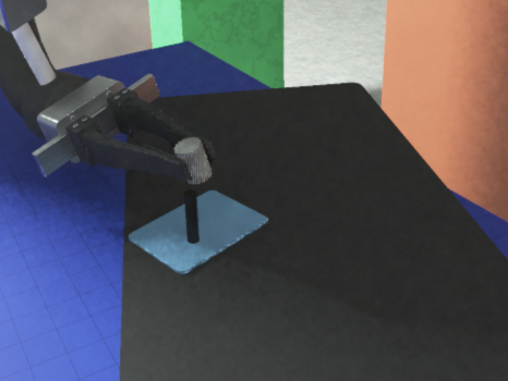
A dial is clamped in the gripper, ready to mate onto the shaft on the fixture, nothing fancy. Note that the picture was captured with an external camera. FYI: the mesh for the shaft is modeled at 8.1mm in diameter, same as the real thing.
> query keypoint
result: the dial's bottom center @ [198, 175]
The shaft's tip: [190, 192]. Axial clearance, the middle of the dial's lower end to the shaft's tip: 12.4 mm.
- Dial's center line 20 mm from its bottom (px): [189, 149]
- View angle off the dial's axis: 56°
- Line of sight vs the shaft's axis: 58°
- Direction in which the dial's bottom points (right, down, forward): [0.31, 0.85, 0.42]
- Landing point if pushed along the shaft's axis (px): [199, 192]
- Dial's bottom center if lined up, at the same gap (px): [189, 175]

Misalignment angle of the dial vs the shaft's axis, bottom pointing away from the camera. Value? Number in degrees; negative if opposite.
5

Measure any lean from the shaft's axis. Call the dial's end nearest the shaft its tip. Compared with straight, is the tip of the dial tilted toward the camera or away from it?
The tip is tilted 5° away from the camera.

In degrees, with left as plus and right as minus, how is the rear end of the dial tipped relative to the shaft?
+14°

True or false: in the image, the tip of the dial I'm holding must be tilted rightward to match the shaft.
False

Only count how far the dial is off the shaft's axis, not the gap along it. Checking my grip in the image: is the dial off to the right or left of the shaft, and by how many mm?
Right, 6 mm

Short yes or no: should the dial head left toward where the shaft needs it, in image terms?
Yes

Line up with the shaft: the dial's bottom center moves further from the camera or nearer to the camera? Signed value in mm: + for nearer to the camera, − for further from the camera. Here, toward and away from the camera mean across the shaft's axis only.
0
